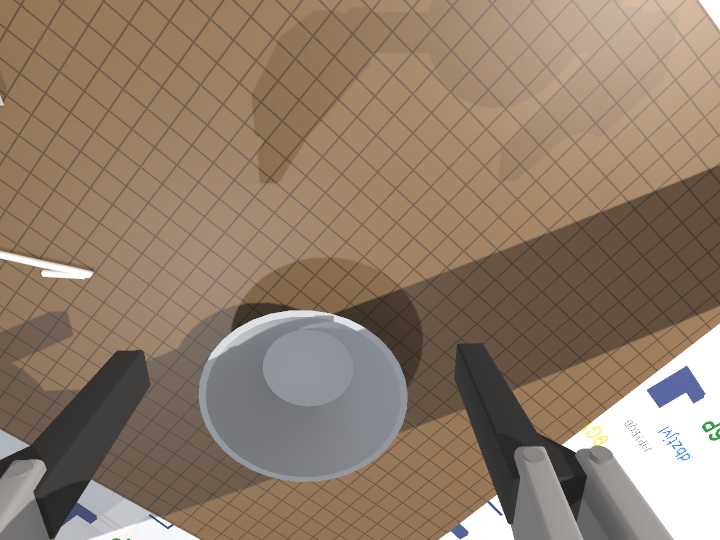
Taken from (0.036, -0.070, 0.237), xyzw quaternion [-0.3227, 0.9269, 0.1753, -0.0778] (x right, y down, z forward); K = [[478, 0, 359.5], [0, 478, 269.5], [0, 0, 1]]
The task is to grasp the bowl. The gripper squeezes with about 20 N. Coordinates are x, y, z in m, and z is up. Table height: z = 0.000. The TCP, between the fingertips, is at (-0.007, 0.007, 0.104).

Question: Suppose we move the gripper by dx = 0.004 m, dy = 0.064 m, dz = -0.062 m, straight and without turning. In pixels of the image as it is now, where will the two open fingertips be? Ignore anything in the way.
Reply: (122, 381) and (331, 376)

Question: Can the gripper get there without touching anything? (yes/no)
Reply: yes
